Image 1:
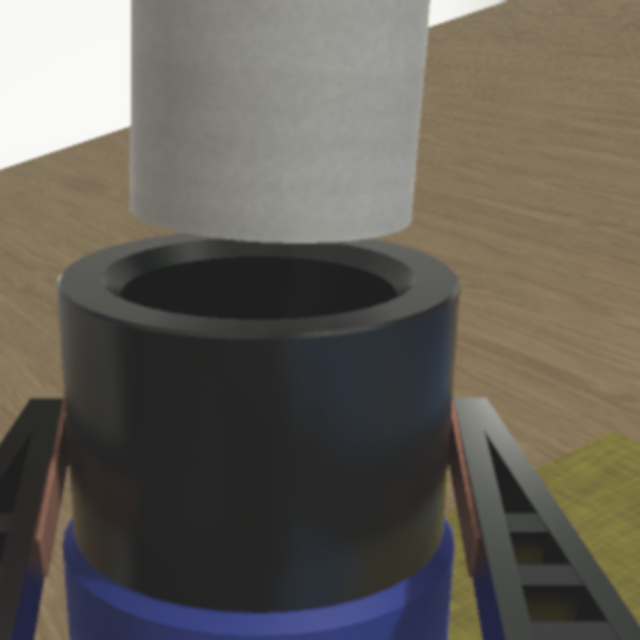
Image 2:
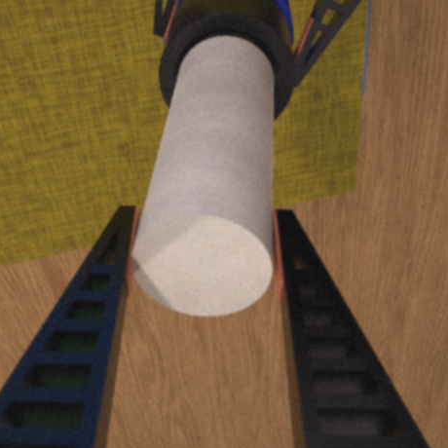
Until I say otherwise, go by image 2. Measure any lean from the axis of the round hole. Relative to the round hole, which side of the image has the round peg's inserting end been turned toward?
Right
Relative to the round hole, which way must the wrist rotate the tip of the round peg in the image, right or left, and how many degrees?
Left, 3 degrees
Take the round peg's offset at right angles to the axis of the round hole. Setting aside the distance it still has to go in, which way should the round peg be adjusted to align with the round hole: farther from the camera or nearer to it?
Farther
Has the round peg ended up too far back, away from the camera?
No
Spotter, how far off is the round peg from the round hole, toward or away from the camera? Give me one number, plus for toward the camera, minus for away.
+3.5 mm
